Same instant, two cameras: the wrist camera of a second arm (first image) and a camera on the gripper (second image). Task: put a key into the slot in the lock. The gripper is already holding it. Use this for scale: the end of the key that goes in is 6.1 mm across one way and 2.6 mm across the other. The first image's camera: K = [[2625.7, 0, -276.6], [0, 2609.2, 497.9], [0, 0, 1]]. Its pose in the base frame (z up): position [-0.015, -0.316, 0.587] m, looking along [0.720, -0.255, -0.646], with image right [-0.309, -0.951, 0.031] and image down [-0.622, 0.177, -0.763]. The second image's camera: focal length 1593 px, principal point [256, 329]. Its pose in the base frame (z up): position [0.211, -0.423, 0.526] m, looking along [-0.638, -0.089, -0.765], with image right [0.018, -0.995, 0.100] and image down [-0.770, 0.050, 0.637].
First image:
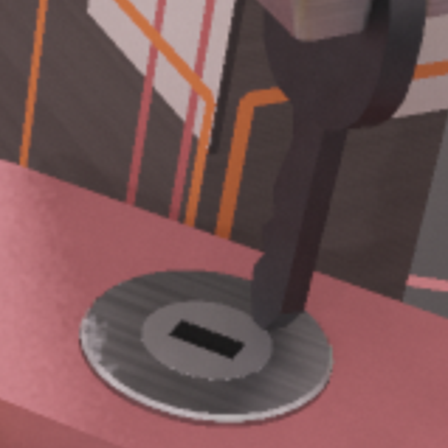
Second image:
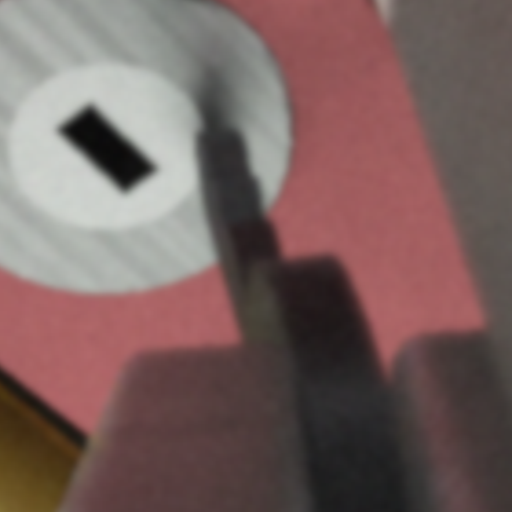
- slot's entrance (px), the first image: [206, 339]
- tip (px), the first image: [269, 323]
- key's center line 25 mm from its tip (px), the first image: [325, 82]
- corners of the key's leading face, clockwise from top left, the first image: [252, 320], [275, 317], [285, 327], [262, 330]
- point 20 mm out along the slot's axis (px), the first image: [240, 158]
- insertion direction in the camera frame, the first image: [-0.03, 0.76, 0.65]
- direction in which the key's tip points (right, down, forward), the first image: [-0.08, 0.82, 0.57]
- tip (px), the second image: [214, 143]
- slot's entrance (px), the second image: [107, 149]
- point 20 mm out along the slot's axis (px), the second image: [119, 360]
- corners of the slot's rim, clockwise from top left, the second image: [53, 129], [90, 100], [161, 168], [124, 195]
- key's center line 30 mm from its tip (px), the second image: [314, 452]
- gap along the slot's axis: 0.0003 m
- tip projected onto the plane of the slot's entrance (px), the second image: [213, 140]
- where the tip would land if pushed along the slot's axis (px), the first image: [268, 326]

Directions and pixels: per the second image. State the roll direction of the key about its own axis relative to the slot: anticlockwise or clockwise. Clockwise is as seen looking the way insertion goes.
clockwise

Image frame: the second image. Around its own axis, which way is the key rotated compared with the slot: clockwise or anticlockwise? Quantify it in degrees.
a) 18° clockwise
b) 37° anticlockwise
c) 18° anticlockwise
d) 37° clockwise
d

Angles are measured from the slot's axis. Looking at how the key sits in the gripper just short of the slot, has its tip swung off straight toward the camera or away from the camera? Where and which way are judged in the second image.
Its tip has swung 4° away from the camera.

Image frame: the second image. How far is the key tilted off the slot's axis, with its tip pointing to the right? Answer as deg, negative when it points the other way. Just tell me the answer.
-5

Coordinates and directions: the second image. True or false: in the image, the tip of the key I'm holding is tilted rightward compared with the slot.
False

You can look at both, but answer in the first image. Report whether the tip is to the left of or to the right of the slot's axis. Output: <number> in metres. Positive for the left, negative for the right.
-0.0053
